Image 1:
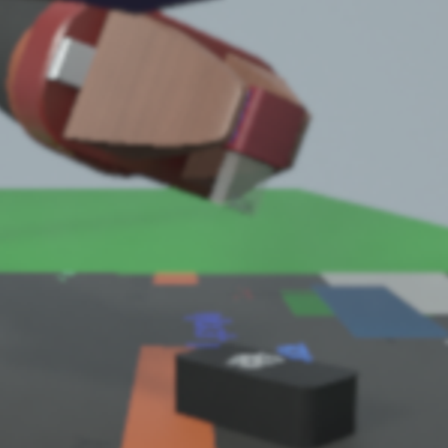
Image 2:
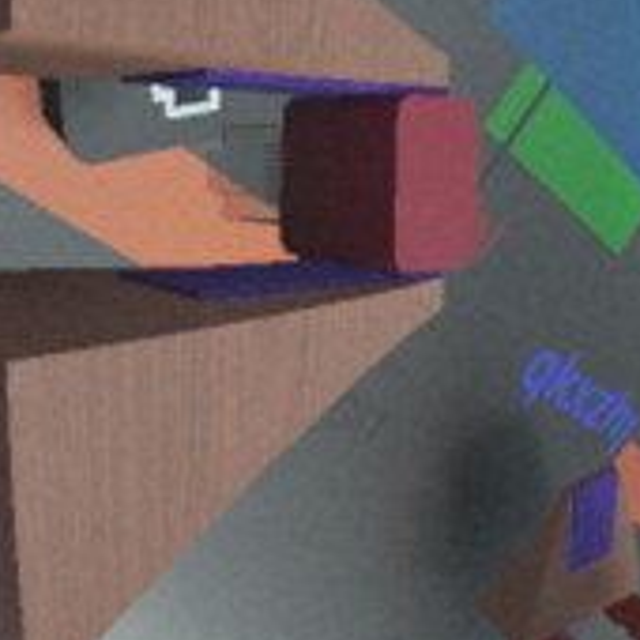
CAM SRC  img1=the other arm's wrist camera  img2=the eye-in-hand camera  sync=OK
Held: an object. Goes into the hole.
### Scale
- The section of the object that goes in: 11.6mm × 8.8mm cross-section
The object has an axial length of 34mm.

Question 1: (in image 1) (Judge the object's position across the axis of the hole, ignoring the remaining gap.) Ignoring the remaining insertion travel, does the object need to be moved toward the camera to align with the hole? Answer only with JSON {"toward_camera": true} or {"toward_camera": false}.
{"toward_camera": true}
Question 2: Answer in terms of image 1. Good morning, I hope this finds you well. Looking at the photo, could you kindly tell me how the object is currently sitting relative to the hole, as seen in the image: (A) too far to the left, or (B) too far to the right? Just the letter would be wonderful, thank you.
A
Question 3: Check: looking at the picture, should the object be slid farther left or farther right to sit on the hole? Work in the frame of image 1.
Farther right
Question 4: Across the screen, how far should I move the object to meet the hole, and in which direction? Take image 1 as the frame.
7.3 mm to the right
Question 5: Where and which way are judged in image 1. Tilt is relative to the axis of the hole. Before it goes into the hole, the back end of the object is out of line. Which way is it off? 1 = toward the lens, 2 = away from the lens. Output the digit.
2
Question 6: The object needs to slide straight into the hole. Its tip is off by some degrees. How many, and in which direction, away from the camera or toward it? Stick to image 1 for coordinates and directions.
3 degrees, toward the camera.
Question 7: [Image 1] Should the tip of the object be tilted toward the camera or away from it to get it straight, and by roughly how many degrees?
Away from the camera, 3°
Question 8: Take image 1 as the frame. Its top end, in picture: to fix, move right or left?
left
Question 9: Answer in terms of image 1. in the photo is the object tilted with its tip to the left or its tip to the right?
left
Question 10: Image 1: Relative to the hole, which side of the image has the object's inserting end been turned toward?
Left
